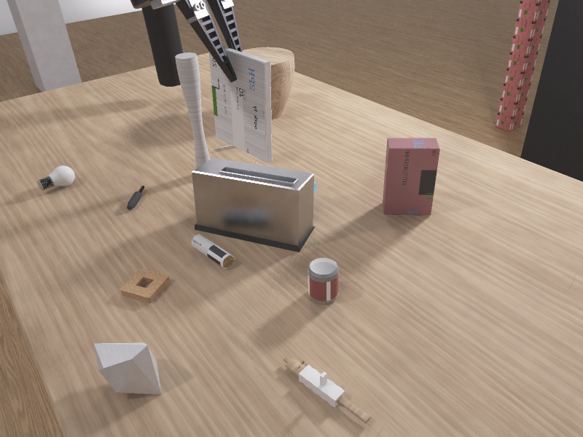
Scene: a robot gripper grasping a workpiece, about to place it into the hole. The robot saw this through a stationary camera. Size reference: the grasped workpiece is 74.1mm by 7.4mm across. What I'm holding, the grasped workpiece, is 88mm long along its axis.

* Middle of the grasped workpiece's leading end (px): [242, 148]
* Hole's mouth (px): [257, 174]
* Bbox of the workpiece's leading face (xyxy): [216, 135, 271, 162]
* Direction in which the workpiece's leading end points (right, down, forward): [-0.01, 0.83, 0.56]
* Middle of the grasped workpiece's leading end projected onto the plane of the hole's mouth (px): [244, 178]
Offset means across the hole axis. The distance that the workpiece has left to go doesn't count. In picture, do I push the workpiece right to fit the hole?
Yes
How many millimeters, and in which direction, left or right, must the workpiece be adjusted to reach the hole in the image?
13.3 mm, right
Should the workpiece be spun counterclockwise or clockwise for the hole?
Counterclockwise
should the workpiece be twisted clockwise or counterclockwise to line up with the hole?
counterclockwise
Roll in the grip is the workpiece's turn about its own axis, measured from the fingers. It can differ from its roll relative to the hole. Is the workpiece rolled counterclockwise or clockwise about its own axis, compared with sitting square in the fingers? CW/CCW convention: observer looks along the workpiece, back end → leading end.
Clockwise
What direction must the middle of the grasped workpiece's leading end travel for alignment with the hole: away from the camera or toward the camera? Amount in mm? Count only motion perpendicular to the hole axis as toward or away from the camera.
Unclear from this view: probably between 3.0 mm away and 14.0 mm away. I'd look again from closer, or from another side.
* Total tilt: 5.5 degrees
